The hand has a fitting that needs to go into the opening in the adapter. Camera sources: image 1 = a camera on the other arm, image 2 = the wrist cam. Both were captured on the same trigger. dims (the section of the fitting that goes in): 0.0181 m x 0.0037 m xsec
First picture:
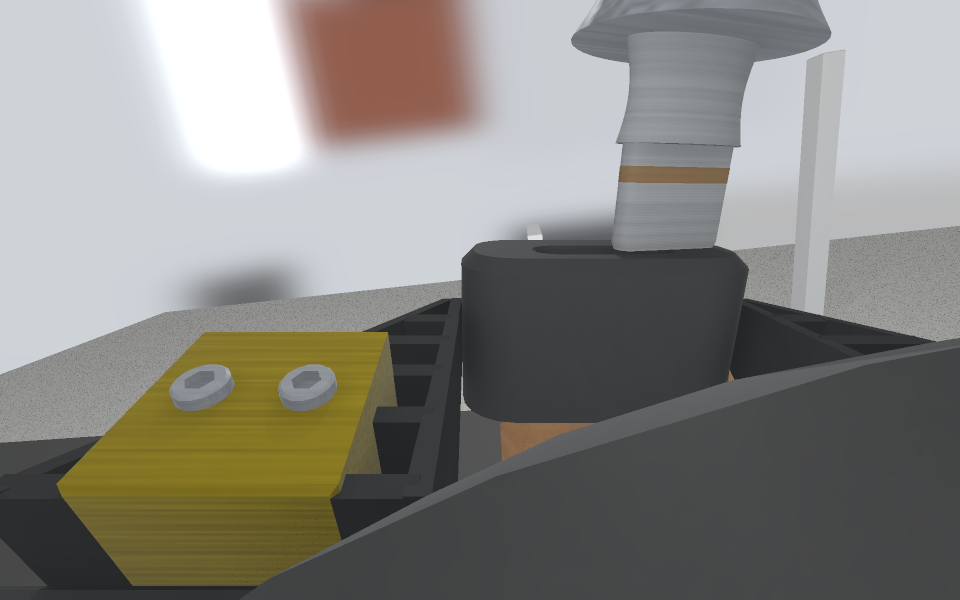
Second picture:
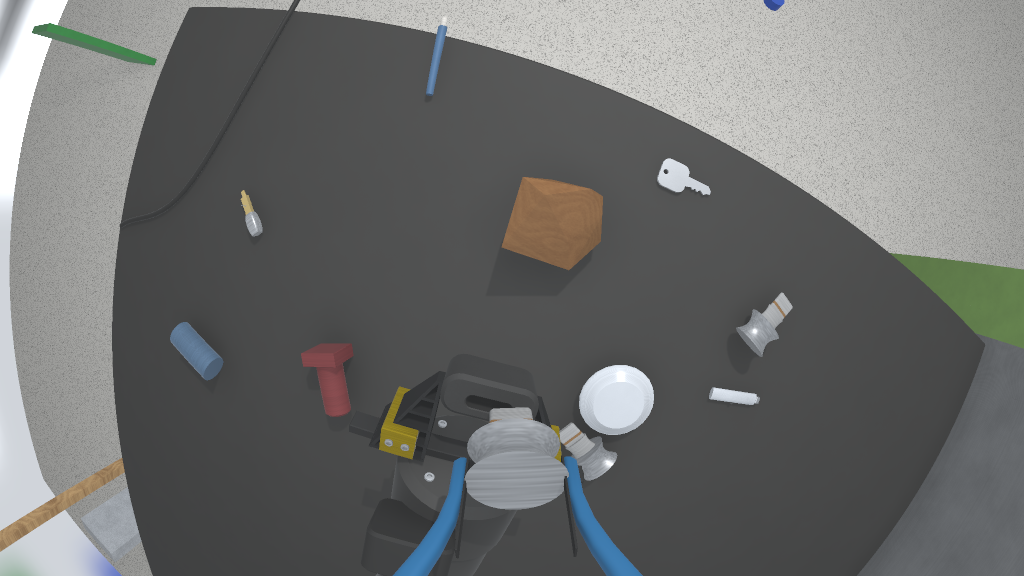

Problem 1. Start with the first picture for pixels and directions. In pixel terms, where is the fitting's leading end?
(663, 247)

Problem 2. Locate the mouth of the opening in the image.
(602, 249)

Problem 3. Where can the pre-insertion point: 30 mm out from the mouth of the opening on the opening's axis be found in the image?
(621, 25)

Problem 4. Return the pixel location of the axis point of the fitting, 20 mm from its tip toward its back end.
(685, 105)

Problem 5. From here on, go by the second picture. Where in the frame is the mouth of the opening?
(488, 406)

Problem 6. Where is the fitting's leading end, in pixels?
(510, 411)

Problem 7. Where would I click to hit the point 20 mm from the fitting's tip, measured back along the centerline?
(512, 436)

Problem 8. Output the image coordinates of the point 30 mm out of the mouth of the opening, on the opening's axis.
(487, 444)

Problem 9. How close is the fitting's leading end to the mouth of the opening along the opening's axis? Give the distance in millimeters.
0.3 mm

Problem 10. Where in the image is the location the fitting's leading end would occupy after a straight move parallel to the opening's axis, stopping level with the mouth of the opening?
(510, 411)

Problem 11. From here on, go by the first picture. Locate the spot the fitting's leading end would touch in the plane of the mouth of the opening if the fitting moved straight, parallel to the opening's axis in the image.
(663, 249)

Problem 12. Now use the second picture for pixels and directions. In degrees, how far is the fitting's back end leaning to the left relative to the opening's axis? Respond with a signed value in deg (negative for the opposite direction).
-1.0

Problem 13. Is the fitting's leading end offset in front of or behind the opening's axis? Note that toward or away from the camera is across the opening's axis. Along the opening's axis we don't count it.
behind

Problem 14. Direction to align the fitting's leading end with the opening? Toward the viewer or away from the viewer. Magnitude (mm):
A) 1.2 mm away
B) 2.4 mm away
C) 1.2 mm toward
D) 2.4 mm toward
D

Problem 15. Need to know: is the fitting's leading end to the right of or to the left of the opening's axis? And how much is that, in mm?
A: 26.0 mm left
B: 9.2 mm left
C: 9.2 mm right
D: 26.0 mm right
C

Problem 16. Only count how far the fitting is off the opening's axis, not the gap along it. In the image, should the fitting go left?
Yes

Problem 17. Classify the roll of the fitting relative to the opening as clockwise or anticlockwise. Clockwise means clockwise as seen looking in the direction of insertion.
anticlockwise
